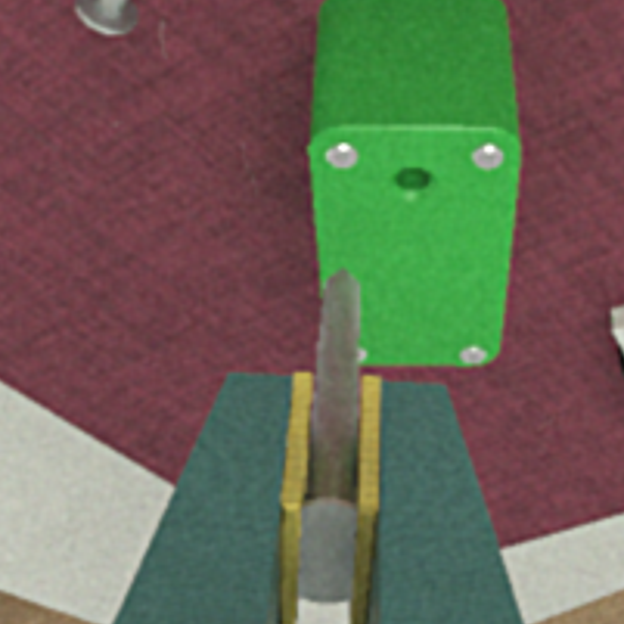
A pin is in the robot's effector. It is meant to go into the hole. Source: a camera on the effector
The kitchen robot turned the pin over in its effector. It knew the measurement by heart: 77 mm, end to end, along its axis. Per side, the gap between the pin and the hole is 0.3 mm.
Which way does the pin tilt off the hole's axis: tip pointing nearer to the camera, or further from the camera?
Further
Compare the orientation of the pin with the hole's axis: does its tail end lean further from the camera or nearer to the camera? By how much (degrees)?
29° nearer
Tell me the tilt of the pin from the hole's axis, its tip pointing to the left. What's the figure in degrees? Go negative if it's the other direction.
+1
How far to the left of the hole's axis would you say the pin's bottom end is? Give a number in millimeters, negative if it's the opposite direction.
+11
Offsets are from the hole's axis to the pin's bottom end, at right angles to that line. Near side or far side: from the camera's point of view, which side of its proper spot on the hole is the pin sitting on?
Near side
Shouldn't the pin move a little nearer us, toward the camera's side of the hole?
No
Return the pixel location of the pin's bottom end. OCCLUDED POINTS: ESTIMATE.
[342, 269]
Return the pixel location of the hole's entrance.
[412, 183]
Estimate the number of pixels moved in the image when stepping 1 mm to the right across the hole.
5.9
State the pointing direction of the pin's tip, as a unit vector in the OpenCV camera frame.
[0.06, -0.49, 0.87]
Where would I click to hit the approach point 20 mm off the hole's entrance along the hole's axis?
[413, 275]
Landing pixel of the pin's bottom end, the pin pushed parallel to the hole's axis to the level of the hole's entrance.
[347, 164]
